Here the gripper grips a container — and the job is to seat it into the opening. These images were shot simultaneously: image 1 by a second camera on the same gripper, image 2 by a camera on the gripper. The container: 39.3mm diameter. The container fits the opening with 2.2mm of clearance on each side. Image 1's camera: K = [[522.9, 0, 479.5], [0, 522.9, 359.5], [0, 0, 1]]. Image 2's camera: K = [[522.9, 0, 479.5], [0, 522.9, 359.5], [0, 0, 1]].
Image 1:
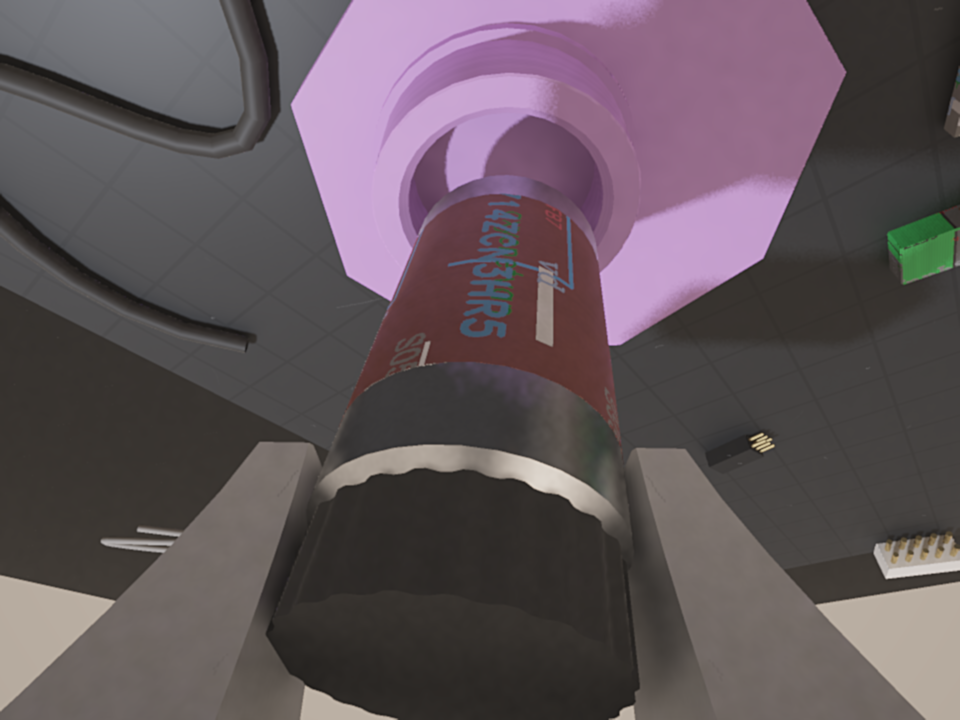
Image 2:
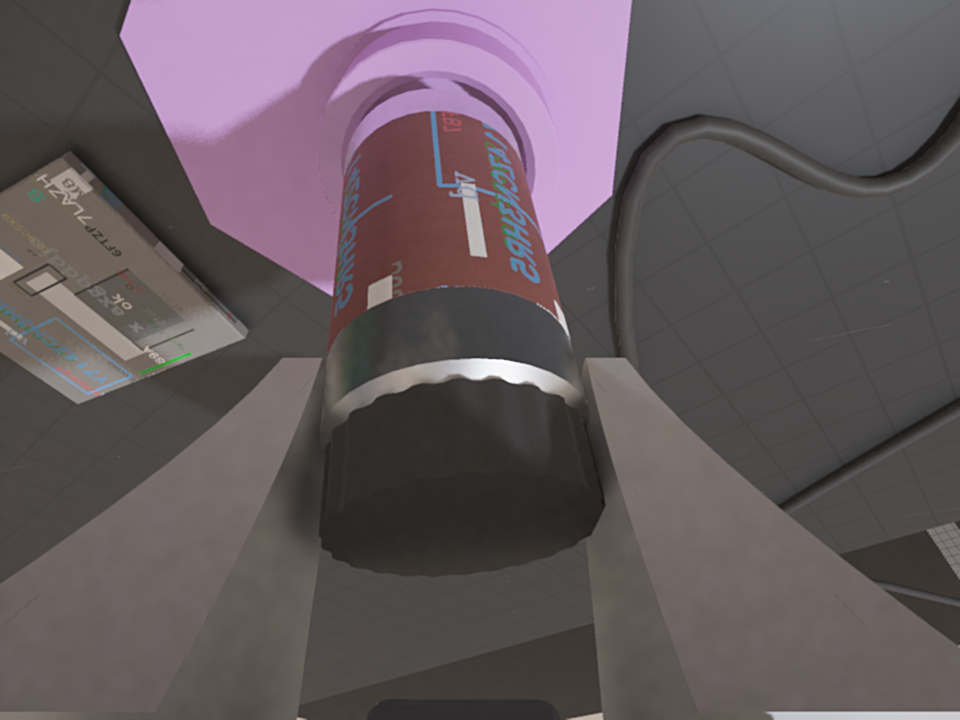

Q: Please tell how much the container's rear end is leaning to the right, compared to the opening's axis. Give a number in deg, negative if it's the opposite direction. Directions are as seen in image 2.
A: +7
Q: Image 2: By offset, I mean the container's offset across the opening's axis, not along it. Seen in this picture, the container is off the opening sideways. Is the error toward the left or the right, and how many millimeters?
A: Toward the left, 1.2 mm
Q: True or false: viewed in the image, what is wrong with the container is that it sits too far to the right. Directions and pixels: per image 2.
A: False
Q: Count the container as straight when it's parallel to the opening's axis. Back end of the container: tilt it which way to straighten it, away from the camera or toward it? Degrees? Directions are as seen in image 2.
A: Toward the camera, 7°
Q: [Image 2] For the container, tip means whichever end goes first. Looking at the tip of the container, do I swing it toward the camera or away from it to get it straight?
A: Away
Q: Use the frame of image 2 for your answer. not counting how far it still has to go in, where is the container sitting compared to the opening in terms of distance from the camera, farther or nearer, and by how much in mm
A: nearer, 5.1 mm
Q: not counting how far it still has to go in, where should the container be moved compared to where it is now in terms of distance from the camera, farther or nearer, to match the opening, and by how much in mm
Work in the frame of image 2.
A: farther, 5.1 mm
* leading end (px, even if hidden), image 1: (506, 259)
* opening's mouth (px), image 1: (505, 214)
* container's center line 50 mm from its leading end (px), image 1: (482, 429)
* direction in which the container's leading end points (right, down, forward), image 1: [0.11, -0.65, 0.75]
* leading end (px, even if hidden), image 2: (434, 172)
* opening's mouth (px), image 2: (438, 176)
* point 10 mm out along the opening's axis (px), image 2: (436, 195)
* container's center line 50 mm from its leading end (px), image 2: (449, 339)
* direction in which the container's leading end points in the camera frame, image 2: [-0.10, -0.79, 0.61]
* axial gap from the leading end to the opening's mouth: 9.0 mm
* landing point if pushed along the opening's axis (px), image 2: (436, 155)
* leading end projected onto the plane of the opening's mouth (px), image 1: (505, 234)
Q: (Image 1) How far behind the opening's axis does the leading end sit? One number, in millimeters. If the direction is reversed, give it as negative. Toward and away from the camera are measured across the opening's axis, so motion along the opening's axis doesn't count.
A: +5.3
